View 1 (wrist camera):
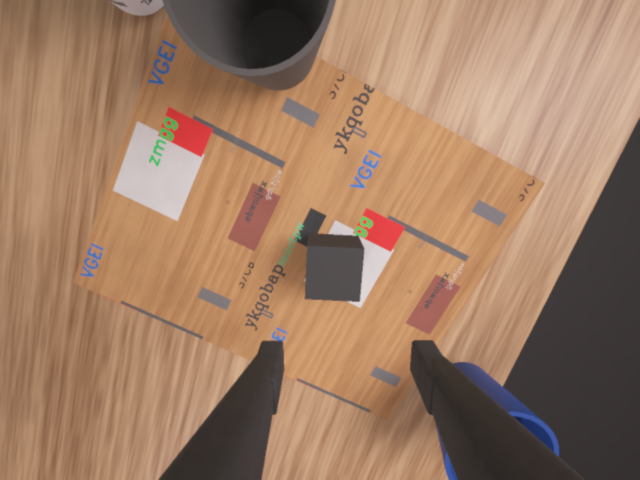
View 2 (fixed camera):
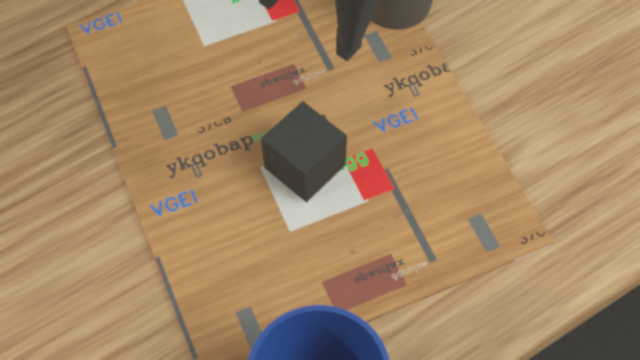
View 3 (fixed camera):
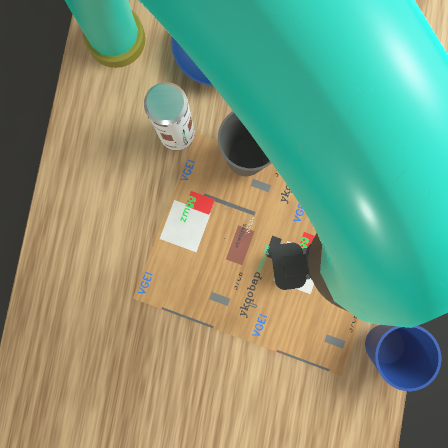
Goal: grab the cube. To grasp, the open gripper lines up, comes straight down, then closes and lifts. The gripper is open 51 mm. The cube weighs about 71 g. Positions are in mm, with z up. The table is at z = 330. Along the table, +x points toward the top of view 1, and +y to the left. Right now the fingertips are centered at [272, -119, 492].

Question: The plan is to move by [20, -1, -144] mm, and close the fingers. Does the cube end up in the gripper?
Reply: No.
